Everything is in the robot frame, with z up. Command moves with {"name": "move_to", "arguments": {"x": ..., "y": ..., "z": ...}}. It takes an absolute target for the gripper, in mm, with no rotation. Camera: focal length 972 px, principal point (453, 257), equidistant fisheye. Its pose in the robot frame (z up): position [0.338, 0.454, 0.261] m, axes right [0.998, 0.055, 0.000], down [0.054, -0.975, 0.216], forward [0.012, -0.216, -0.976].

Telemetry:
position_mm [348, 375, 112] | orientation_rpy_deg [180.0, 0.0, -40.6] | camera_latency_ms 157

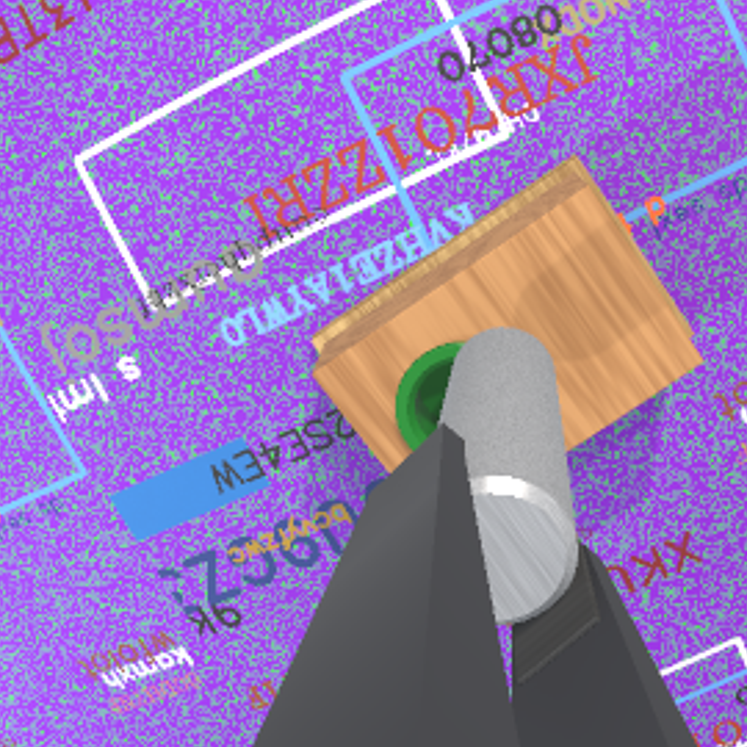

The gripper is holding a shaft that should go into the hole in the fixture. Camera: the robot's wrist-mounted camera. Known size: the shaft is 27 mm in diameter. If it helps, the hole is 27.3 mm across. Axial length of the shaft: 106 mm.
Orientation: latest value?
[180.0, 0.0, -40.6]
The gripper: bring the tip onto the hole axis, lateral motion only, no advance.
{"name": "move_to", "arguments": {"x": 339, "y": 361, "z": 112}}
